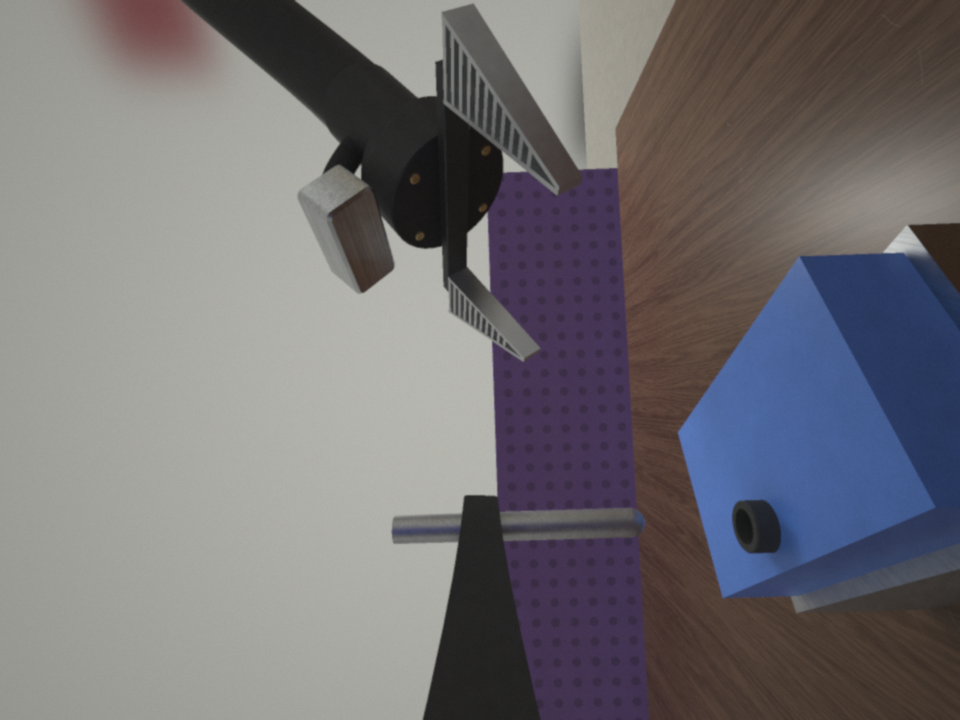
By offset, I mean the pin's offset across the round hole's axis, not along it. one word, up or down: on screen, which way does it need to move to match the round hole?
down

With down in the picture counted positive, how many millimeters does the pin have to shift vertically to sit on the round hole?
2 mm

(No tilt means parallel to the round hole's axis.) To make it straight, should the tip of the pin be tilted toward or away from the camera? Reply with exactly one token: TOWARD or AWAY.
AWAY

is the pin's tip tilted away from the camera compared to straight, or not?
no
